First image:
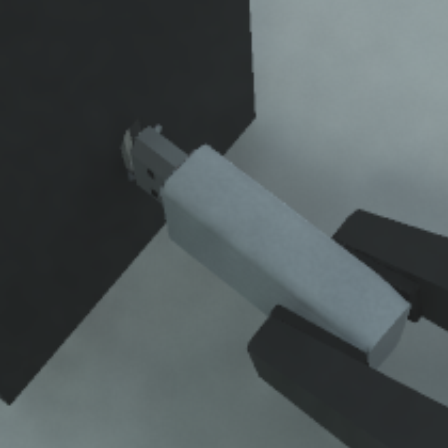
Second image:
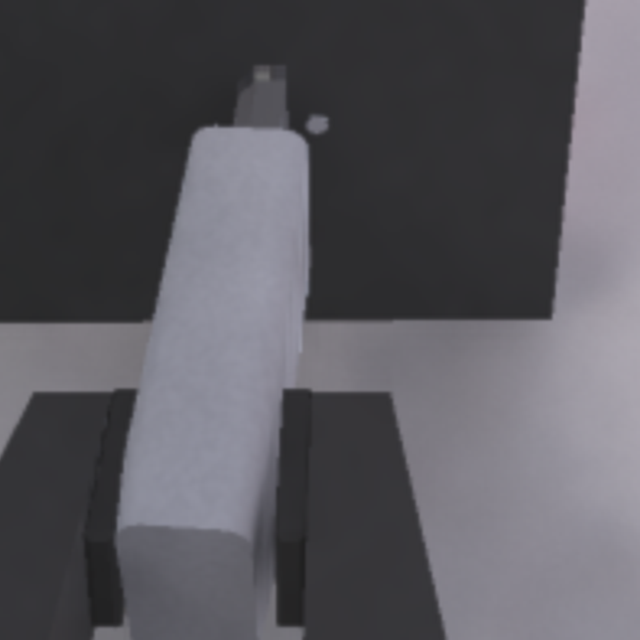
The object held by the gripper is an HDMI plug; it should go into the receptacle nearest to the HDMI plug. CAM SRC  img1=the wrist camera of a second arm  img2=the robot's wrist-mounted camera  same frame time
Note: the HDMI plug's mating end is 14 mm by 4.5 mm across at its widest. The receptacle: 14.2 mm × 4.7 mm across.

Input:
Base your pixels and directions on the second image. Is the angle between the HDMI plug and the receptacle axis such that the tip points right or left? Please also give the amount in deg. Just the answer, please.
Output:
right, 4 degrees
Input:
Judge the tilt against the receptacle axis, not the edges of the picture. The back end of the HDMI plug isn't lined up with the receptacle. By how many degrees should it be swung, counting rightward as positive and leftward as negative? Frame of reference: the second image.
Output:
+4°
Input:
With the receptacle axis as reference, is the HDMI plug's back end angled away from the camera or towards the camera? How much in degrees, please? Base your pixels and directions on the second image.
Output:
away, 1 degree
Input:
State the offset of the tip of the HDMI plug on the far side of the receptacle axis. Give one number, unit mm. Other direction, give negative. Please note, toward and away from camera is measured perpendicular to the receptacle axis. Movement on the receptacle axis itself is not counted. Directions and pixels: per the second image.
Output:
0
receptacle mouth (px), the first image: (134, 153)
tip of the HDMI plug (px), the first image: (142, 158)
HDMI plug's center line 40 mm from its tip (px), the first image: (343, 314)
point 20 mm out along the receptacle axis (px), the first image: (238, 221)
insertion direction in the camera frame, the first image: [-0.81, -0.55, 0.22]
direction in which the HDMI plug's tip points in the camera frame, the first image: [-0.76, -0.61, 0.22]
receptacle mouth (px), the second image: (264, 123)
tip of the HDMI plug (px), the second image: (264, 133)
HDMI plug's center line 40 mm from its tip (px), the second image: (205, 501)
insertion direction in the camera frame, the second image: [0.00, -0.59, 0.81]
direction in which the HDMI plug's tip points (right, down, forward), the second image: [0.07, -0.60, 0.80]
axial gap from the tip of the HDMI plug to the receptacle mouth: 1 mm
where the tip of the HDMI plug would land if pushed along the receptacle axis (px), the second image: (265, 123)
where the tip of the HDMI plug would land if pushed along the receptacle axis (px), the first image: (135, 153)
